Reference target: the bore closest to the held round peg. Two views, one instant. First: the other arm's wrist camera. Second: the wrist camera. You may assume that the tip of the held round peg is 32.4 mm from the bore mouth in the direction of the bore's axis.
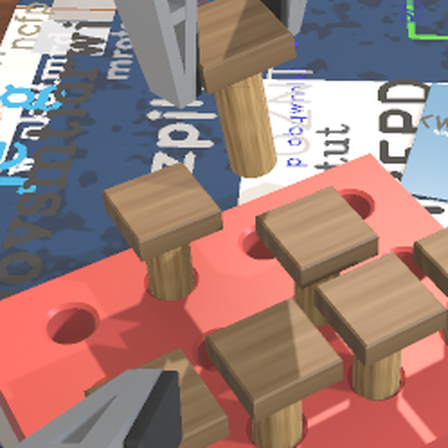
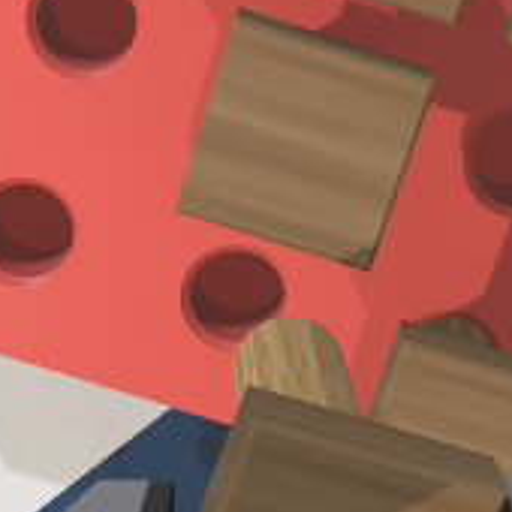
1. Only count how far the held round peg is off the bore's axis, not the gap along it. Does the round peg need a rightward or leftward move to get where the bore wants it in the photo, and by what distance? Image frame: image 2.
Leftward, 5.9 mm

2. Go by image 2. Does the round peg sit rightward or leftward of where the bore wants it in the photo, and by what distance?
Rightward, 5.9 mm

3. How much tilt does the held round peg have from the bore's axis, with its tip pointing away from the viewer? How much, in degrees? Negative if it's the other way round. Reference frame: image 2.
-2

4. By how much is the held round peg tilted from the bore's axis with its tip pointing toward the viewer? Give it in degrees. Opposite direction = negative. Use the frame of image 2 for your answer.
2

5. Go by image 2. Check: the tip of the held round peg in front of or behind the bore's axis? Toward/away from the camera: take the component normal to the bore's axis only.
In front

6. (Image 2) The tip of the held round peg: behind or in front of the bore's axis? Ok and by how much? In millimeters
In front, 4.7 mm

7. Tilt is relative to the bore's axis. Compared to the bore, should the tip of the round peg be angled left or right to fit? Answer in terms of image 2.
Right.

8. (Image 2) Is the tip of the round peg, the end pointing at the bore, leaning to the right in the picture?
No
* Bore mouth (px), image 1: (264, 241)
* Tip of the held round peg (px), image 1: (253, 161)
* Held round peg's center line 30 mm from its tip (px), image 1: (232, 57)
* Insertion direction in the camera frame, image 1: [-0.05, 0.75, 0.66]
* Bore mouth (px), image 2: (237, 299)
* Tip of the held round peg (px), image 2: (288, 368)
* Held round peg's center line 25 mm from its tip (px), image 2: (317, 492)
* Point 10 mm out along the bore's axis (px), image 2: (233, 329)
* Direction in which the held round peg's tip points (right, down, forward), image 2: [-0.10, -0.31, 0.95]
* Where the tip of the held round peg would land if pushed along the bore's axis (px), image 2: (293, 265)
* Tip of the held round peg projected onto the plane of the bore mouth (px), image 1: (259, 263)

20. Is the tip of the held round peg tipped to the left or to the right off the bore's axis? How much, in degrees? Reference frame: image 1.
Right, 6 deg

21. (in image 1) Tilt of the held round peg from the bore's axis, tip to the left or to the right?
Right
